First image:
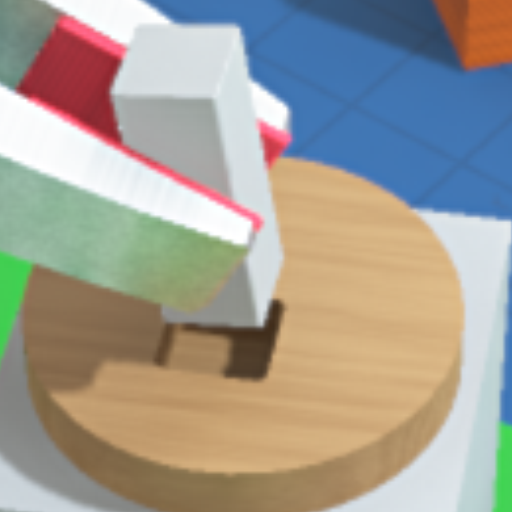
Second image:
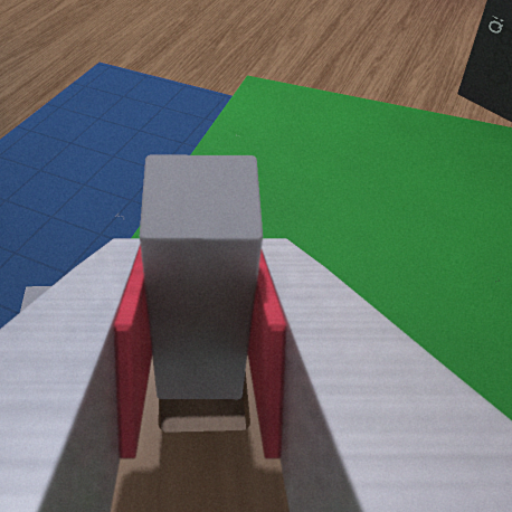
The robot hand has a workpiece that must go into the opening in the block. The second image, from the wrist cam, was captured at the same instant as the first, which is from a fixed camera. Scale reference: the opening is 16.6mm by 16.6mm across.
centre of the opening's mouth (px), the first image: (220, 333)
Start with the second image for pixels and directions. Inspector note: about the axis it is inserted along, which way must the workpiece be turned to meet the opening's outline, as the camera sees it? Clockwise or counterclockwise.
counterclockwise
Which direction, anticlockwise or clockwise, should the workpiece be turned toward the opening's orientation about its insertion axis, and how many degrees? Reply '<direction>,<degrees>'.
anticlockwise,2
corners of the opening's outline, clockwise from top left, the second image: (159, 355), (243, 353), (251, 430), (158, 432)
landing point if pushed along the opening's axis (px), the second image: (199, 388)
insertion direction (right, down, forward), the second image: [0.00, 0.72, 0.69]
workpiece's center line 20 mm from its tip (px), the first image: (202, 186)
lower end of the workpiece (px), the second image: (199, 361)
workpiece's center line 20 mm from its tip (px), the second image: (200, 298)
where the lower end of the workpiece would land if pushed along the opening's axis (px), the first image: (225, 330)
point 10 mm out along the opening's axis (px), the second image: (203, 359)
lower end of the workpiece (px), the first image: (223, 289)
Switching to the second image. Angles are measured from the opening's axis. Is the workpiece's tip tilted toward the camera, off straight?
No.
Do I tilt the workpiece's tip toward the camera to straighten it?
Yes.
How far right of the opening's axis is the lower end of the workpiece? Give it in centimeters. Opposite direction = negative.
-0.1
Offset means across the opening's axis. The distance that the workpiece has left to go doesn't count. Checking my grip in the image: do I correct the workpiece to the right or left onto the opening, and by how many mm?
Right, 1 mm
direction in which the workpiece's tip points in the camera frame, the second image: [-0.01, 0.63, 0.78]
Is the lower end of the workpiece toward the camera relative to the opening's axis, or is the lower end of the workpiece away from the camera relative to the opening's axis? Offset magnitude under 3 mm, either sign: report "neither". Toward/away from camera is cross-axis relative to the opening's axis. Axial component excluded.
neither
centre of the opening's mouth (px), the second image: (203, 391)
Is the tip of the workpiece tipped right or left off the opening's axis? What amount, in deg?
0°
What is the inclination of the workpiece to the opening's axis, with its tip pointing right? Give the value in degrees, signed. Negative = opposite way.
0
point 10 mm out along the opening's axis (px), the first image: (218, 285)
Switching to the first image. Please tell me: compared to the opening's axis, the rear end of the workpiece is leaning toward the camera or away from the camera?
away
